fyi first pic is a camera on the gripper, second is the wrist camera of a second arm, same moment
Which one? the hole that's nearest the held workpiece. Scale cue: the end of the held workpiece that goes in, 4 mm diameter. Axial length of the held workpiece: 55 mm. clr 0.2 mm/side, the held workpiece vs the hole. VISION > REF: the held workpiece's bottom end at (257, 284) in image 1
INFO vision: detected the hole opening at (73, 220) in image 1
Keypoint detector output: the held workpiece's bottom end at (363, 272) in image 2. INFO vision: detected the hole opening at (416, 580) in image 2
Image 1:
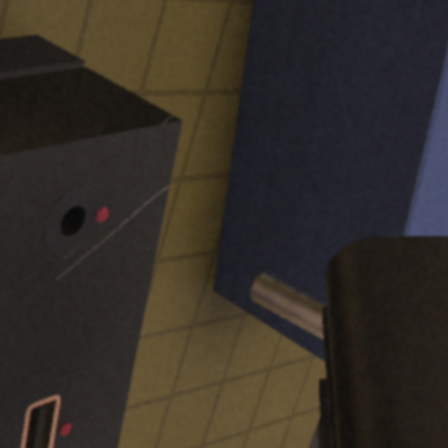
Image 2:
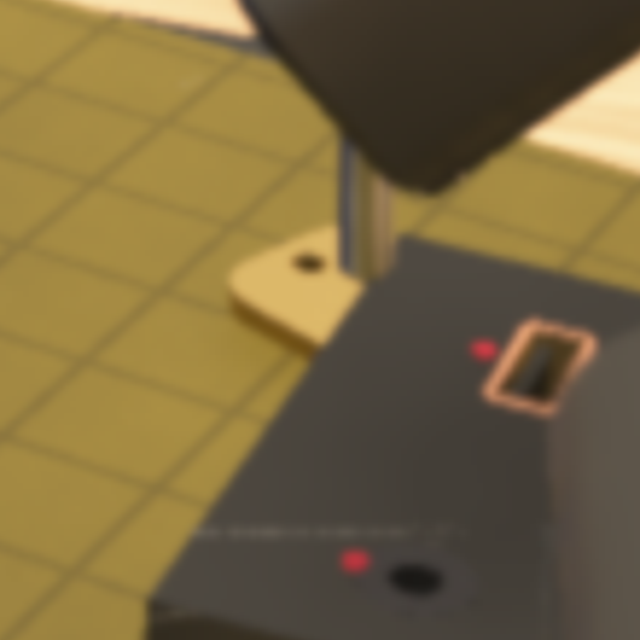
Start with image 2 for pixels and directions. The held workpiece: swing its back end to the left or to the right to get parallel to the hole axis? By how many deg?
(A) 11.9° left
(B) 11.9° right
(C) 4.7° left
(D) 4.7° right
D

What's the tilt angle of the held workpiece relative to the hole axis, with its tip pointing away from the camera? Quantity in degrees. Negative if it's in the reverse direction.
-0.4

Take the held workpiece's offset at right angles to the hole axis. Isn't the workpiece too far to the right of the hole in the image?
No

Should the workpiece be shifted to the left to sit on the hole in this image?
No

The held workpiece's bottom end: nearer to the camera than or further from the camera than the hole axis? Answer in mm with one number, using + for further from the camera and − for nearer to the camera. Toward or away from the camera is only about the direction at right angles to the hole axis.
-1.1
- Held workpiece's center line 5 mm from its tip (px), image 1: (289, 301)
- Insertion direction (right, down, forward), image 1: [-0.72, -0.47, 0.51]
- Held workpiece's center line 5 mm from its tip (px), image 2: (365, 211)
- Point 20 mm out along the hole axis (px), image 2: (445, 357)
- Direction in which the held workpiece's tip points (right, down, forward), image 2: [-0.01, 0.82, 0.58]
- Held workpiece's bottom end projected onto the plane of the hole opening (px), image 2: (328, 577)
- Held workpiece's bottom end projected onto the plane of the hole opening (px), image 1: (110, 194)

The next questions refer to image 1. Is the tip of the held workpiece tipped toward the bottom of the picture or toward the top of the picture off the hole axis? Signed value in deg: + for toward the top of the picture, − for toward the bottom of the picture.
-3.2

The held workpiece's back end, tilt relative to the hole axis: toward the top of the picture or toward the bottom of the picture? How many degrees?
Up, 3.2°
